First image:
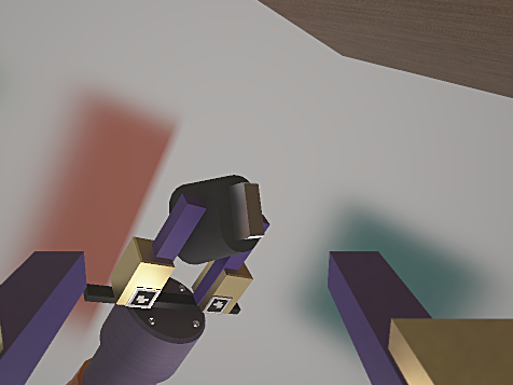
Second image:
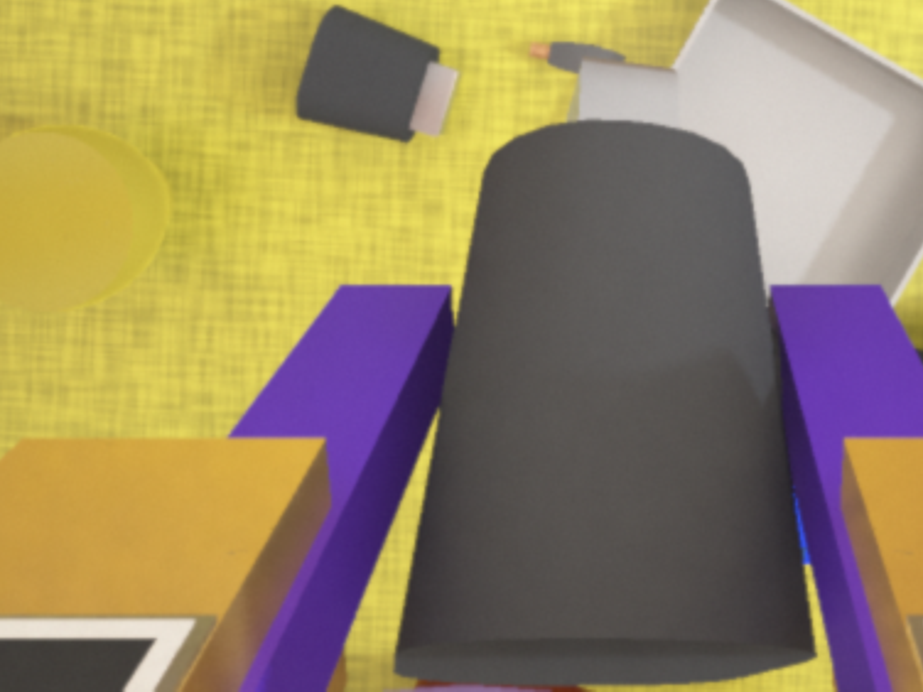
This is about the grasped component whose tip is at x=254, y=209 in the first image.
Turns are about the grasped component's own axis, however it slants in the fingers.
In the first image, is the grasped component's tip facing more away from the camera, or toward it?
Toward
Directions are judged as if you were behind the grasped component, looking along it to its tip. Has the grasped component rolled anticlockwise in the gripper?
No
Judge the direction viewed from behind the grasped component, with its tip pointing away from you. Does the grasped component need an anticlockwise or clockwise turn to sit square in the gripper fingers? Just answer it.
Anticlockwise
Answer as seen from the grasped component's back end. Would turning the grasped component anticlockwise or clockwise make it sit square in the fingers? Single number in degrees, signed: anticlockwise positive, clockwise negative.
13
